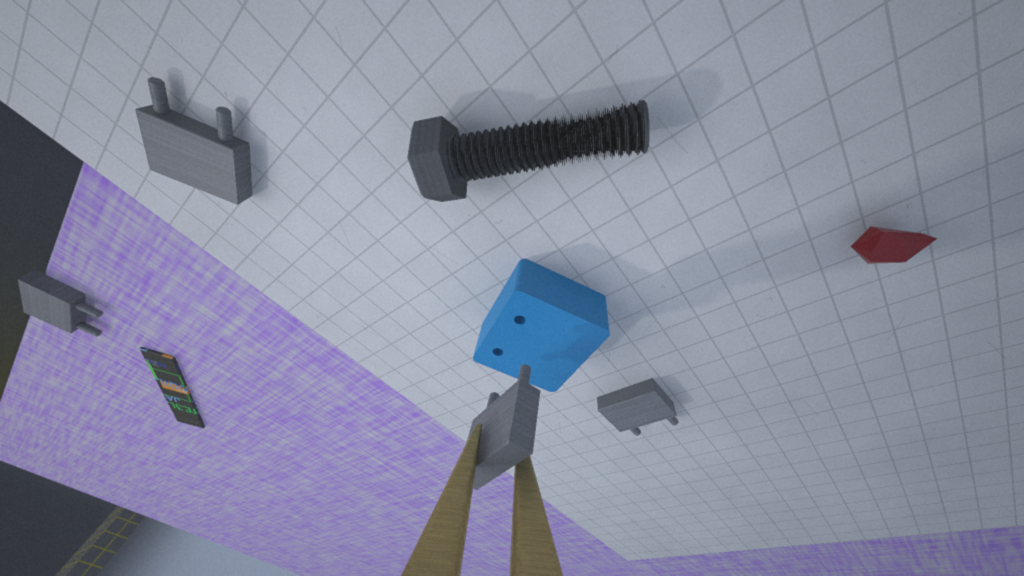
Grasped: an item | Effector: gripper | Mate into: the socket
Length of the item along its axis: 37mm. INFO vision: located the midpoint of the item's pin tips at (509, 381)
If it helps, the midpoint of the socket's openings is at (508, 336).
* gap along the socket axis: 17.3 mm

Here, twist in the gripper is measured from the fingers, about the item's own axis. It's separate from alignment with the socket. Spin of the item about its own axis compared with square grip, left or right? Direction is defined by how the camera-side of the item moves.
right
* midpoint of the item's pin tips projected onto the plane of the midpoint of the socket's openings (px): (514, 350)

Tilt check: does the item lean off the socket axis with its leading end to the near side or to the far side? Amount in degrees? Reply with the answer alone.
far side, 3°

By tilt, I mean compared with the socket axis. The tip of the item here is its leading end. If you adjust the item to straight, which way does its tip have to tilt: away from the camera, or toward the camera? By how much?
Toward the camera, 3 degrees

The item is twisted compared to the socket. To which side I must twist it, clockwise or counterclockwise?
Counterclockwise

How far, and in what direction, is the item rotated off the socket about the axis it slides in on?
8 degrees clockwise
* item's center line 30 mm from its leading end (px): (495, 447)
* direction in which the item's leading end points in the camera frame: [0.16, -0.57, 0.80]

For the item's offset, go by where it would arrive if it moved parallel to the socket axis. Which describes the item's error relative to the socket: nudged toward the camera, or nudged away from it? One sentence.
It's nudged away from the camera.
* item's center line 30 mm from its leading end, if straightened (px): (498, 450)
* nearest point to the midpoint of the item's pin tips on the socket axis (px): (502, 367)
